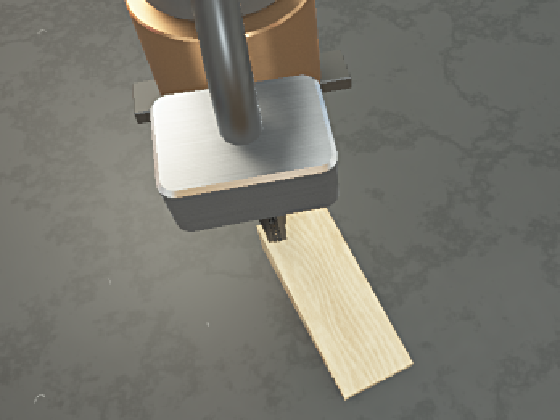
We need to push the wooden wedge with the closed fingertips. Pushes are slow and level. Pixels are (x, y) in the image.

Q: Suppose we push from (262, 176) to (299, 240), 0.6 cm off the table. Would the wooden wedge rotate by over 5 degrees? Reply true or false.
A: false
